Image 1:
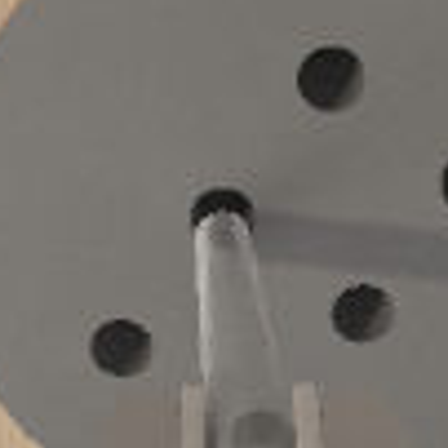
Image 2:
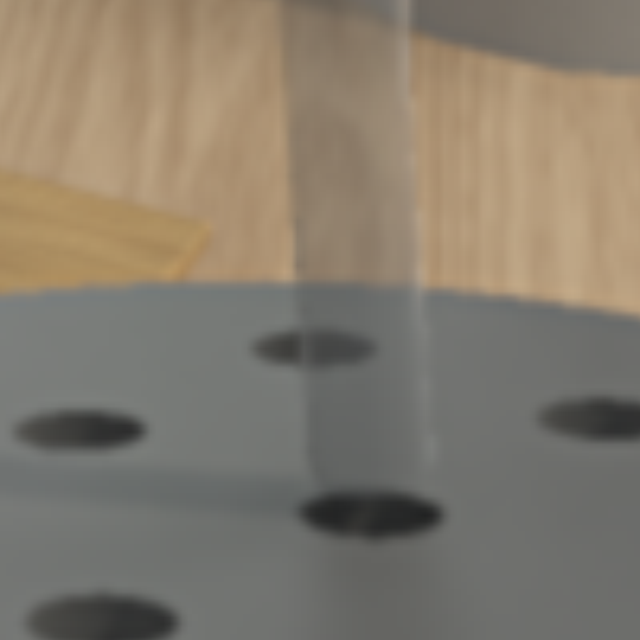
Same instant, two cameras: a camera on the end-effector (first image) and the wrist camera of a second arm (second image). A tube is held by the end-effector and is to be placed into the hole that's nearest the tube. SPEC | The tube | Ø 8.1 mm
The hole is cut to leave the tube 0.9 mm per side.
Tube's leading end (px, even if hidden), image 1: (222, 236)
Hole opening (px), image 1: (222, 218)
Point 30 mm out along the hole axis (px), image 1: (219, 304)
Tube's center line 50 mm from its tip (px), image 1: (239, 364)
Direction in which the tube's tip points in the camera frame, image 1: [-0.06, -0.23, 0.97]
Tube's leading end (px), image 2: (371, 474)
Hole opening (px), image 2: (370, 513)
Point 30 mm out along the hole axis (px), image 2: (369, 81)
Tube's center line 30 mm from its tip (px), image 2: (344, 56)
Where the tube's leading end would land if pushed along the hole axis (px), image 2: (371, 504)
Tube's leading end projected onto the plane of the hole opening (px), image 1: (222, 230)
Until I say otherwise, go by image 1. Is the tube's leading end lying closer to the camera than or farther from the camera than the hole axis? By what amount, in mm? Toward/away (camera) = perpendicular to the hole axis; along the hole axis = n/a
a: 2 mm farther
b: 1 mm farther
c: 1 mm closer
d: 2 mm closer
a
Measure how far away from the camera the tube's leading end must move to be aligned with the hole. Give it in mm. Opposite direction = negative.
-2
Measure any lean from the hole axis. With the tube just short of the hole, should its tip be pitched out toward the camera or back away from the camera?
Out toward the camera
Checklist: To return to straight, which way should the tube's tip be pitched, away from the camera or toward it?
The tip should be pitched 6° toward the camera.
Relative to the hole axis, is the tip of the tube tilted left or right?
Left
